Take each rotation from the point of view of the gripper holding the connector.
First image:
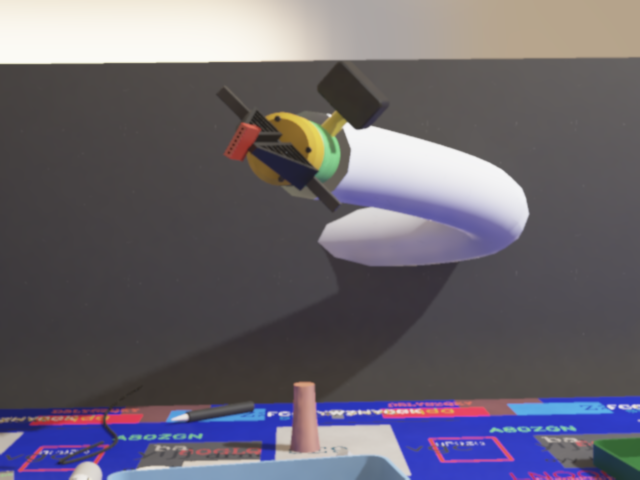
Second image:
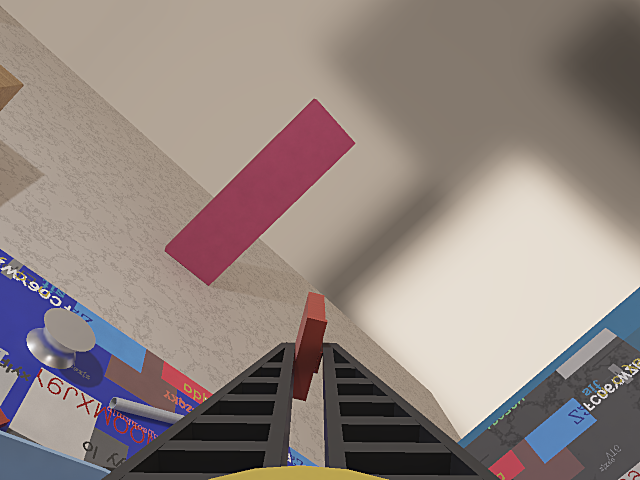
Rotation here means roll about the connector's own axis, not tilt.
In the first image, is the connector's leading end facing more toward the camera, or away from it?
toward
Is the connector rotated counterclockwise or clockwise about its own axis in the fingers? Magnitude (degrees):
clockwise, 13 deg
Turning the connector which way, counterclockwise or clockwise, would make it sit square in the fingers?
counterclockwise
